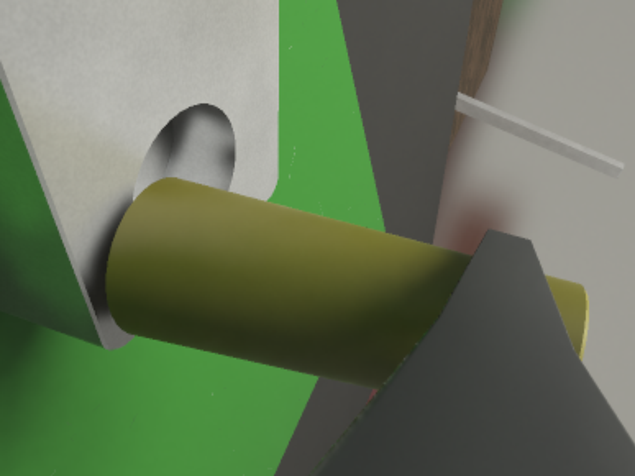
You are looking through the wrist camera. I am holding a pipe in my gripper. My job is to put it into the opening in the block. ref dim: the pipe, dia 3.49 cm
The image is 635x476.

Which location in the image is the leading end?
(160, 256)
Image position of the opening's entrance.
(190, 182)
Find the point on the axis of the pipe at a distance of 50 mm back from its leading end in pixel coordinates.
(389, 312)
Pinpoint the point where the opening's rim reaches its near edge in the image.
(144, 157)
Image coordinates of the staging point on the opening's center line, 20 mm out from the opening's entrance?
(276, 216)
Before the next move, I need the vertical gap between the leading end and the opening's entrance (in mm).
2.5 mm
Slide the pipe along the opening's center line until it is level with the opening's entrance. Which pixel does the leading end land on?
(149, 252)
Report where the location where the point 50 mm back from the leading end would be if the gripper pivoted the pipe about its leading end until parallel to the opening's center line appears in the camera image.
(379, 340)
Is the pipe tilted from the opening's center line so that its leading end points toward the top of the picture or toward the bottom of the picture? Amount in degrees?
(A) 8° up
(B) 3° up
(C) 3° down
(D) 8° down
D
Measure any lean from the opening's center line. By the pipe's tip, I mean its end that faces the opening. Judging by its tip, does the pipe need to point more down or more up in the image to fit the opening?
up
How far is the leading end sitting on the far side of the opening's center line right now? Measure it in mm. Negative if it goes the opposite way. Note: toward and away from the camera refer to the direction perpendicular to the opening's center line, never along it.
-3.5
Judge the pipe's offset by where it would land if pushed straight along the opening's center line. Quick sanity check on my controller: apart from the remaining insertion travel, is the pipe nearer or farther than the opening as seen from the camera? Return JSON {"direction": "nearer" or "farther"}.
{"direction": "nearer"}
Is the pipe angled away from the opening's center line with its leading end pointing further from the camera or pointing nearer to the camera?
Nearer
